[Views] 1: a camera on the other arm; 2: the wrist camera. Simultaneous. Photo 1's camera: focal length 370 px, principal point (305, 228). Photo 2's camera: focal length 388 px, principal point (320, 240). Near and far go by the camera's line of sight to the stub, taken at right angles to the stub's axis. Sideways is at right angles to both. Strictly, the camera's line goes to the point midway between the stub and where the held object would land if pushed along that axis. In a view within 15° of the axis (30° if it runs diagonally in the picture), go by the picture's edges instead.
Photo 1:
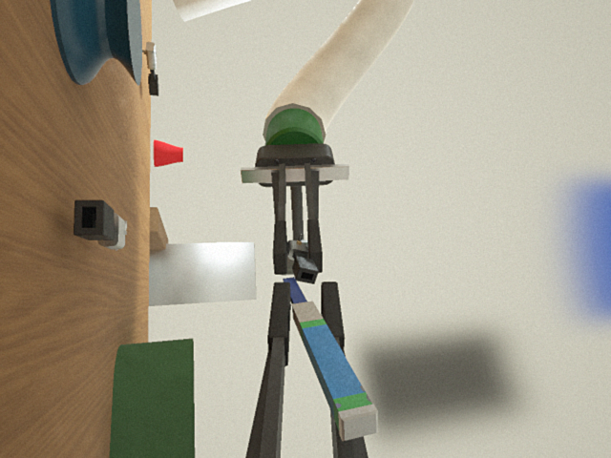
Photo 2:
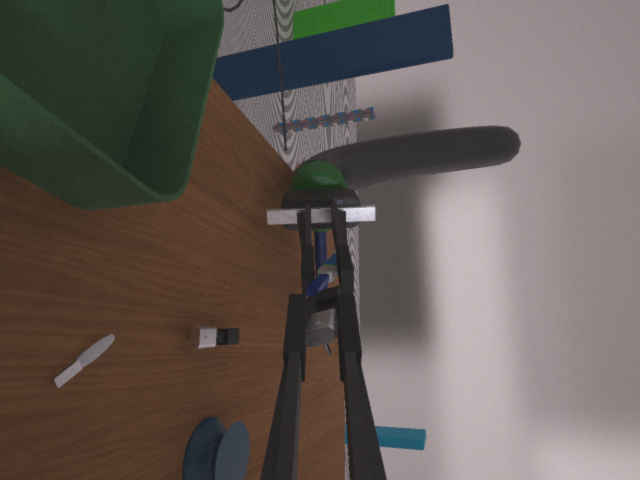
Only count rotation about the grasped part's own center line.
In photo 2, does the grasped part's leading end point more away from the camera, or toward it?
away
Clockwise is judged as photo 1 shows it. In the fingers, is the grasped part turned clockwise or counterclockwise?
clockwise
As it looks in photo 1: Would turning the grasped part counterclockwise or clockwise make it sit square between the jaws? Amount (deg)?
counterclockwise, 18 degrees
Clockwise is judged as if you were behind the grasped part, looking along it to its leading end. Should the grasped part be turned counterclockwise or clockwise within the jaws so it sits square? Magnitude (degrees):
clockwise, 18 degrees
